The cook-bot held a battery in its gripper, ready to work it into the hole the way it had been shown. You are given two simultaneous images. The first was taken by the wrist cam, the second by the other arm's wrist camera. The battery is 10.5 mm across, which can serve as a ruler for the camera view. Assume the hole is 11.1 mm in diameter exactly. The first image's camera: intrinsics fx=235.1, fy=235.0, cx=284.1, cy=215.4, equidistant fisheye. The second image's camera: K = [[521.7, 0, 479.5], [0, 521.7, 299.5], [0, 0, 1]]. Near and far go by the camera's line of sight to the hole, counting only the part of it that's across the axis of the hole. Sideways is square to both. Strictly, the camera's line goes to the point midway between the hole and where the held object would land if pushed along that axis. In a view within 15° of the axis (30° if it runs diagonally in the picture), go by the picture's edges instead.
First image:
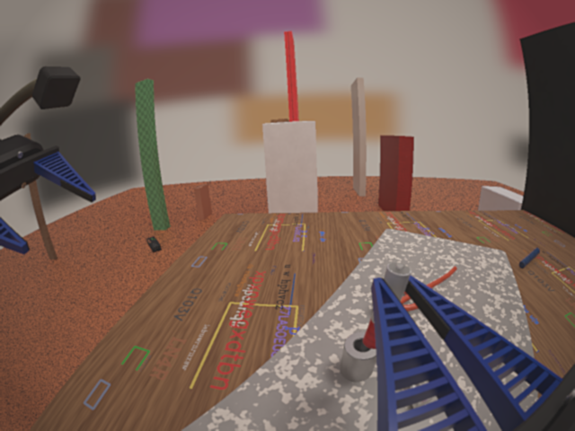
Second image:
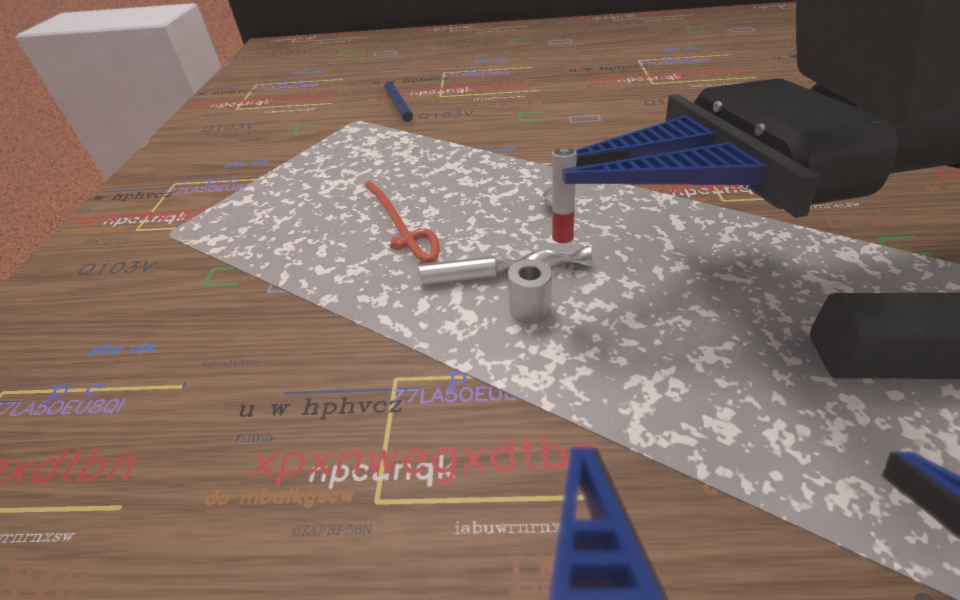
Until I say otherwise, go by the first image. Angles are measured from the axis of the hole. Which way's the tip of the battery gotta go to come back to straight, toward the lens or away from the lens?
Away
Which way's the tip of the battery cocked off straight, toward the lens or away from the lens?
Toward
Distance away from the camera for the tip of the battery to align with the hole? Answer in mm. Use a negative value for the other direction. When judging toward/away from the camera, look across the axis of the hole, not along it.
15
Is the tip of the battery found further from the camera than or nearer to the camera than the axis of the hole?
nearer
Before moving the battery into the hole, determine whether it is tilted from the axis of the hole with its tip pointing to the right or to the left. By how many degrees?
5.8 degrees left
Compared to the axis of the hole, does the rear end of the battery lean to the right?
yes
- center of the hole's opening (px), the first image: [362, 344]
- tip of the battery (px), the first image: [372, 342]
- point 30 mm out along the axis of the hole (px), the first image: [370, 309]
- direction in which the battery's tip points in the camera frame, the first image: [-0.06, 0.95, 0.32]
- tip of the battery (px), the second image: [563, 238]
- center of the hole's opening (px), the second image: [530, 272]
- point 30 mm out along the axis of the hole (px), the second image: [530, 224]
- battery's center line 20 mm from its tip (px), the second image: [563, 201]
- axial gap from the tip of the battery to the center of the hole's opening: 21 mm
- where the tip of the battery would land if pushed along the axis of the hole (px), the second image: [561, 271]
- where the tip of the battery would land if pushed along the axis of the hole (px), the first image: [365, 365]
